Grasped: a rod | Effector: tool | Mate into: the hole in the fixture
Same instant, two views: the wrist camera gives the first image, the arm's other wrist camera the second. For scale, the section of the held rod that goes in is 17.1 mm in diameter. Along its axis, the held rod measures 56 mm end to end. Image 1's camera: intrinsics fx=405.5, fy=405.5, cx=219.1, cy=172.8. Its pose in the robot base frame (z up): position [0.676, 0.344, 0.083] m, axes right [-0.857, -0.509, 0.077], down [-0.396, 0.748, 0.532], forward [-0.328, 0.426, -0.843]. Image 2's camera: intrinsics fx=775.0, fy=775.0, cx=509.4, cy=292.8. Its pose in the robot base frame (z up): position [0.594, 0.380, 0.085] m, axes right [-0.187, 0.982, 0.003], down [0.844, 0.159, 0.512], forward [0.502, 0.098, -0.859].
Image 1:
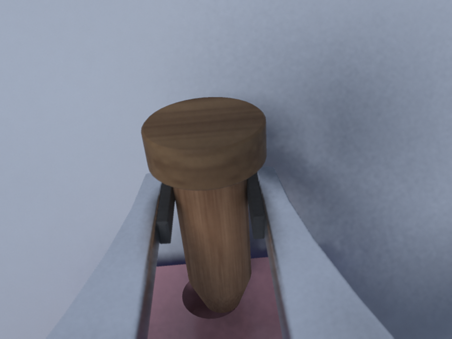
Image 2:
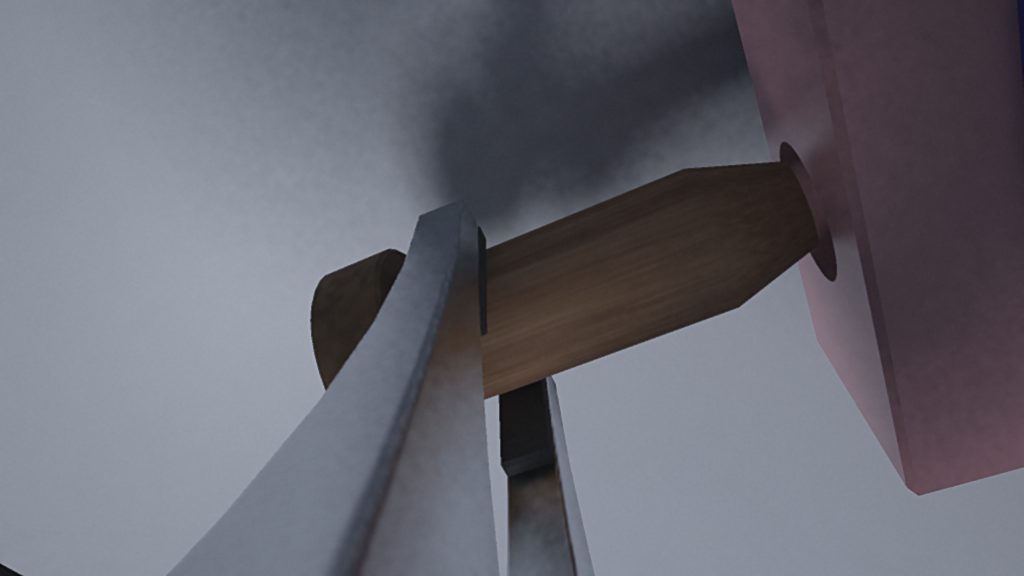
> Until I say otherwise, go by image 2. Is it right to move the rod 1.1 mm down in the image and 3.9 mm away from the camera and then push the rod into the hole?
Yes. It's already straight, so go ahead.

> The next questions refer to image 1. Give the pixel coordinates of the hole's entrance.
x=211, y=293

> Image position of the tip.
x=222, y=297

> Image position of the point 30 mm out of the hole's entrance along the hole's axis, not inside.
x=205, y=212

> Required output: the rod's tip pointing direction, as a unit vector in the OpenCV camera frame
[0.08, 0.84, 0.54]

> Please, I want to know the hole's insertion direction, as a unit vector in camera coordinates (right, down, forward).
[0.04, 0.84, 0.54]

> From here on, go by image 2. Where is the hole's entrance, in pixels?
x=807, y=211

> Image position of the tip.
x=799, y=204

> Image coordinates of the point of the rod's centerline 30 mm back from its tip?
x=552, y=298

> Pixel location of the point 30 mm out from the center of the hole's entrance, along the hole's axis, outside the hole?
x=565, y=296

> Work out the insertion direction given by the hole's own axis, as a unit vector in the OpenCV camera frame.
[0.92, -0.33, -0.19]

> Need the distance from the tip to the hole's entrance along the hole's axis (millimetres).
1.2 mm

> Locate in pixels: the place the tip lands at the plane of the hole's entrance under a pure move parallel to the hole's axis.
x=810, y=200

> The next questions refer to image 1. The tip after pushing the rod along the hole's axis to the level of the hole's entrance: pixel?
x=222, y=300

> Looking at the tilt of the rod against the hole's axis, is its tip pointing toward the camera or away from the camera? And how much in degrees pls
0°
